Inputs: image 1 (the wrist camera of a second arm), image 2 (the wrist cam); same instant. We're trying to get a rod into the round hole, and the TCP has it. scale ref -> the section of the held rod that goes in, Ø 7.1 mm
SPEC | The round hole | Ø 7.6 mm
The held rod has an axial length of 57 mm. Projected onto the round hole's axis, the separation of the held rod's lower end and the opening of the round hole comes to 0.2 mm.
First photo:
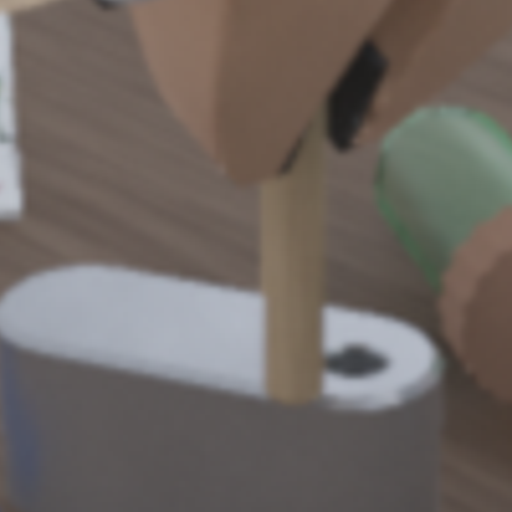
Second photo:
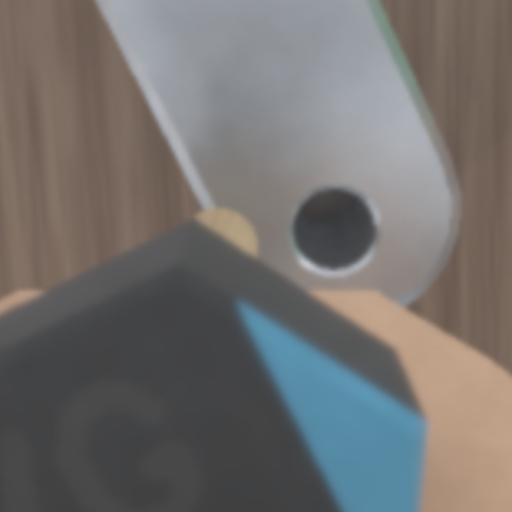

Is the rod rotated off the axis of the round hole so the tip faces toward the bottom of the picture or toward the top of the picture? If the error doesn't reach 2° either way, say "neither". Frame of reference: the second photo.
neither

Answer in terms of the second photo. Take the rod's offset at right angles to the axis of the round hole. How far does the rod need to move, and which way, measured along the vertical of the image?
1.3 mm toward the top
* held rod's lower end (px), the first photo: [294, 393]
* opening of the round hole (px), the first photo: [354, 360]
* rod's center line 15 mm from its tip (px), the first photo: [294, 275]
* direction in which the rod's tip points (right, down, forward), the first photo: [-0.01, 0.89, 0.46]
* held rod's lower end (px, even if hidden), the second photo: [218, 245]
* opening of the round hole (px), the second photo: [334, 230]
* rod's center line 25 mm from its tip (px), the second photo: [205, 320]
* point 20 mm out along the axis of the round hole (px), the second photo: [354, 283]
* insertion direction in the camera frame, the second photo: [-0.02, -0.20, 0.98]
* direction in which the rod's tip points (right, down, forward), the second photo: [-0.02, -0.20, 0.98]
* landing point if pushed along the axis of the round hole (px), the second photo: [218, 244]
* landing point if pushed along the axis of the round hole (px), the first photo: [294, 394]
